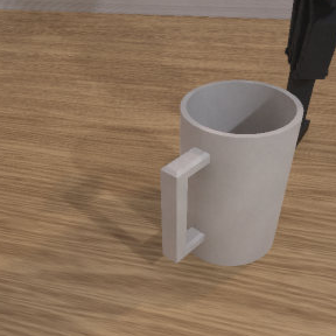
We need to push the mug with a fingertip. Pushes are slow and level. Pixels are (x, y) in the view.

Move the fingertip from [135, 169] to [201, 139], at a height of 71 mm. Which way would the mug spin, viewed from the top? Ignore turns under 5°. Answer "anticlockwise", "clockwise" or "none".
clockwise
